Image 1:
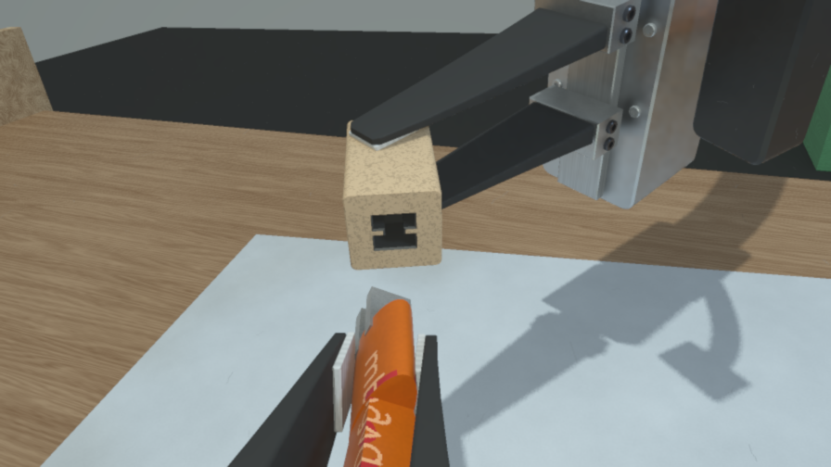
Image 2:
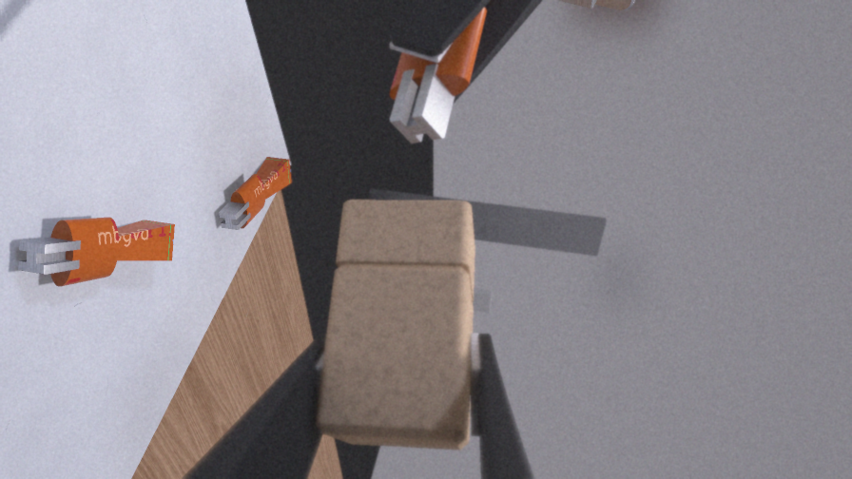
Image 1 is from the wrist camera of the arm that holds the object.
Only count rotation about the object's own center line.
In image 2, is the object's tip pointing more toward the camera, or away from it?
toward
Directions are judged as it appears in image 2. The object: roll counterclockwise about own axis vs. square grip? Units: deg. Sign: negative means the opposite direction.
24
